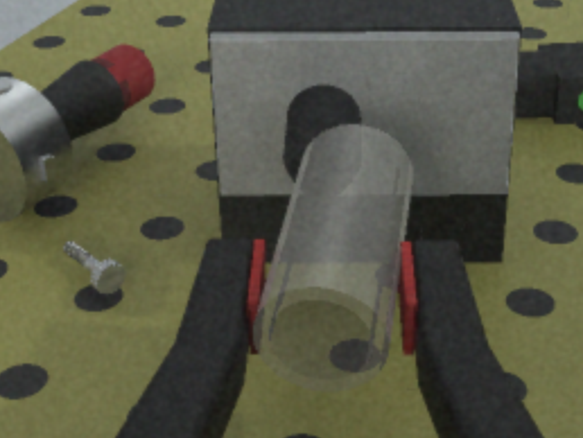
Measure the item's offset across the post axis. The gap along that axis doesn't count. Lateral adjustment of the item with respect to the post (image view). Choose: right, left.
Left

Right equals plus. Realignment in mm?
-6.4 mm

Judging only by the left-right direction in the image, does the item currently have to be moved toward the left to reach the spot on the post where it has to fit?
Yes

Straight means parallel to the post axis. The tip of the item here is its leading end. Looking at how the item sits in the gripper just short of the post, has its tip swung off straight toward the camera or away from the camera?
Its tip has swung 4° toward the camera.

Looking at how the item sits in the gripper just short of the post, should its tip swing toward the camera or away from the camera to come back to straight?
Its tip should swing 4° away from the camera.

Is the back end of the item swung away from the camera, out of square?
Yes

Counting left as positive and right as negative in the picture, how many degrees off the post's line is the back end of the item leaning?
7°

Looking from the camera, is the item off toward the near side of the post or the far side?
Near side

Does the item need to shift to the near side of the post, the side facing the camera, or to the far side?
far

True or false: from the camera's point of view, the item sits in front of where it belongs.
True
